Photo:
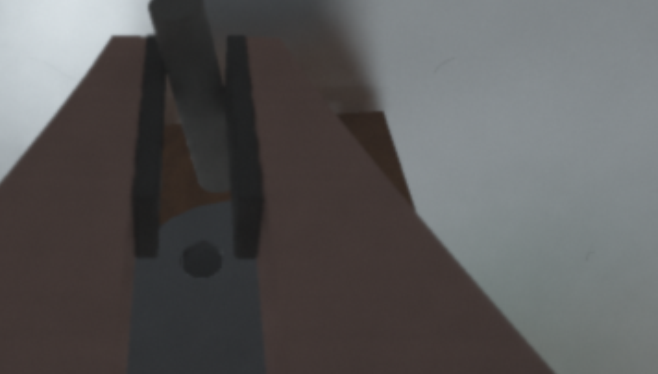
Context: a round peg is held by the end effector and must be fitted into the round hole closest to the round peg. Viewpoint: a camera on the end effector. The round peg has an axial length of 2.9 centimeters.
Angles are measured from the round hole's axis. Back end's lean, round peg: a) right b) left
b
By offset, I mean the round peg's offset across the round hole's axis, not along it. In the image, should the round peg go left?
Yes
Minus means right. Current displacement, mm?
-4.0 mm
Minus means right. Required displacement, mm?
4.0 mm
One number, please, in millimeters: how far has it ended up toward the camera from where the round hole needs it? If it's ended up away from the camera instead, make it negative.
+4.0 mm
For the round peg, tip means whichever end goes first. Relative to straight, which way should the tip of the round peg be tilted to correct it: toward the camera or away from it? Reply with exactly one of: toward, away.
toward
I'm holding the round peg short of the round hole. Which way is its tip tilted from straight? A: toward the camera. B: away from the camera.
B
